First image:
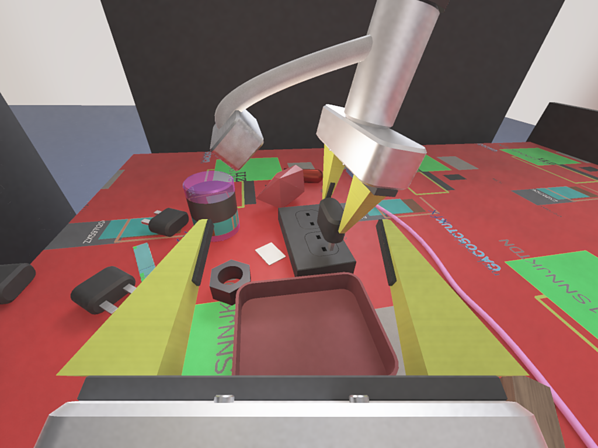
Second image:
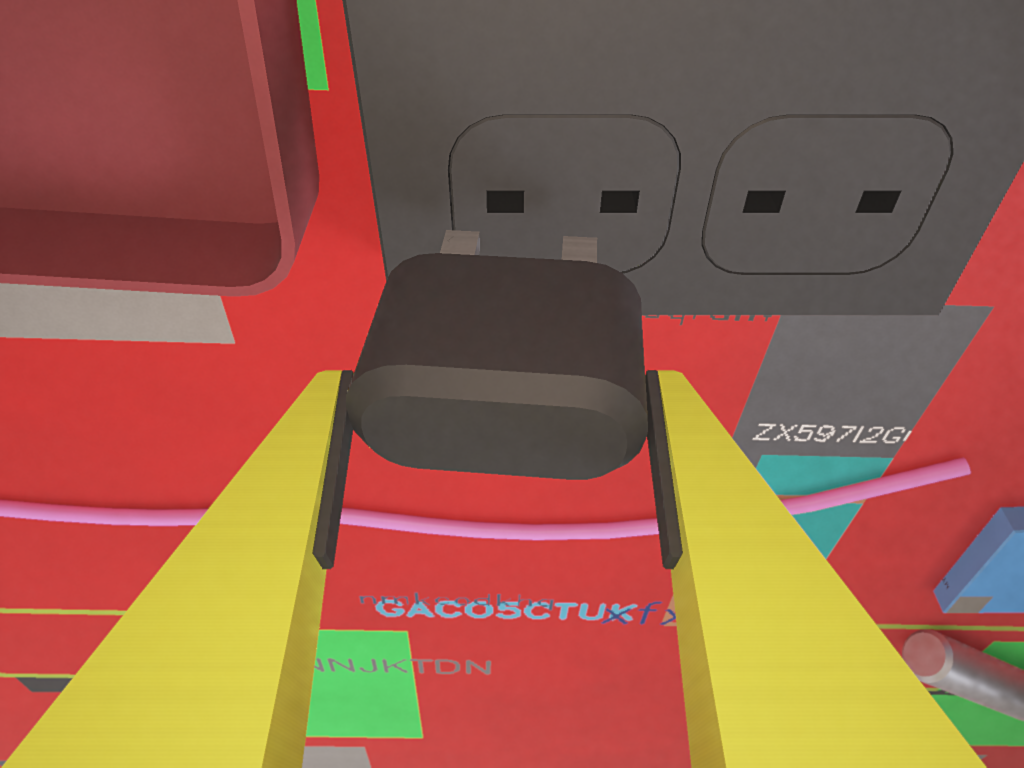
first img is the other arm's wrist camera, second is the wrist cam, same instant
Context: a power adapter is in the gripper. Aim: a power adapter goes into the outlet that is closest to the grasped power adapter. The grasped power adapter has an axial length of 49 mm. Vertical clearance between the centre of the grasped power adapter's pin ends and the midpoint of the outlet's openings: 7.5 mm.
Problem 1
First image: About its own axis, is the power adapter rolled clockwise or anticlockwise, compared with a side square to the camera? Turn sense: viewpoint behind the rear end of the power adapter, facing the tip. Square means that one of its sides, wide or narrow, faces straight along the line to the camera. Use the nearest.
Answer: Anticlockwise
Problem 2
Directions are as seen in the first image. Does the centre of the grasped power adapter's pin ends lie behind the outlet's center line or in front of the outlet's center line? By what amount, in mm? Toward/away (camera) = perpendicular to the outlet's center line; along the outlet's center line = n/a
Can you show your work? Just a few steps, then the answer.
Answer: The first image: tip at (327, 242), outlet at (321, 242)
The second image: tip at (521, 241), outlet at (562, 201)
Let g be the gap along the axis, d the offset away from the first image's camera, and s the offset to the right in the first image
s ≈ 6.8 mm
In the first image it looks 1.9 mm out along the axis: 0.76 g + 0.65 d - 0.01 s = 1.9
In the second image it looks -8.4 mm across the axis (right is positive): 0.86 d - 0.51 s = -8.4
Solving: g = 7.5 mm, d = -5.7 mm
Answer: In front, 5.7 mm
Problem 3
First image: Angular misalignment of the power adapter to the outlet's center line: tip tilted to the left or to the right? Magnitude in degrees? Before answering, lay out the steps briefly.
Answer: Tip at (327, 242)
30 mm back along its center line: (331, 222)
If it were straight, that would be at (330, 221)
The difference has a component of 1.0 px to the right
At about 0.94 px/mm, that's 1.0 / 0.94 = 1.1 mm
Its rear end leans asin(1.1 / 30) = 2° that way, so its tip points to the left
Answer: Left, 2 degrees
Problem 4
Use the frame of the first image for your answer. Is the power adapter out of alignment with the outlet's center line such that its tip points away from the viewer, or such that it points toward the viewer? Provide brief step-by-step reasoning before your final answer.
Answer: Tip at (327, 242)
30 mm back along its center line: (331, 222)
If it were straight, that would be at (330, 221)
The difference has a component of 1.4 px toward the viewer
At about 0.54 px/mm, that's 1.4 / 0.54 = 2.6 mm
Its rear end leans asin(2.6 / 30) = 5° that way, so its tip points away from the viewer
Answer: Away
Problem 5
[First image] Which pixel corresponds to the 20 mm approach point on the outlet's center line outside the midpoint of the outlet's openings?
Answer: (322, 229)
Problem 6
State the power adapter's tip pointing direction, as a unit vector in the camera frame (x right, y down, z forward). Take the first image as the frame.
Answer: [-0.06, 0.74, 0.66]
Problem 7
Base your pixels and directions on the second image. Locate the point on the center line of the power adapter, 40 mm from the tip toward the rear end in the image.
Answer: (499, 393)
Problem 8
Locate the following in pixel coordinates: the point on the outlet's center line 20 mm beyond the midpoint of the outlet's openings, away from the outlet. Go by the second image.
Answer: (568, 263)
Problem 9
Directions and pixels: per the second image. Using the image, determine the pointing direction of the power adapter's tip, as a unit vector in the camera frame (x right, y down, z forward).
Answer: [0.09, -0.71, 0.70]
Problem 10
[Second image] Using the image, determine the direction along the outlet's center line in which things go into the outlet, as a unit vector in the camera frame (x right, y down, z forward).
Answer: [0.00, -0.71, 0.70]
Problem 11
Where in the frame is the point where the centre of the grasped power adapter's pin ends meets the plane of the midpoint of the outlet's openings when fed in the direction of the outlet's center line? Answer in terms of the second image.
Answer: (521, 219)
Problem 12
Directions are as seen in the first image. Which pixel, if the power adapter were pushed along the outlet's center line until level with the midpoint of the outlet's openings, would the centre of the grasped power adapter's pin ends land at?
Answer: (326, 246)
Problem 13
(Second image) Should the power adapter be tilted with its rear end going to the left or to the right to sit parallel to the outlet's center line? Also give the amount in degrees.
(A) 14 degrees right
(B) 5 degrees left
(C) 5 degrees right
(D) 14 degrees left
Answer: C
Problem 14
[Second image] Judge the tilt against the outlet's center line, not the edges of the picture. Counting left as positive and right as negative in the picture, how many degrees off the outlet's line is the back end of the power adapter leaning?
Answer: 5°
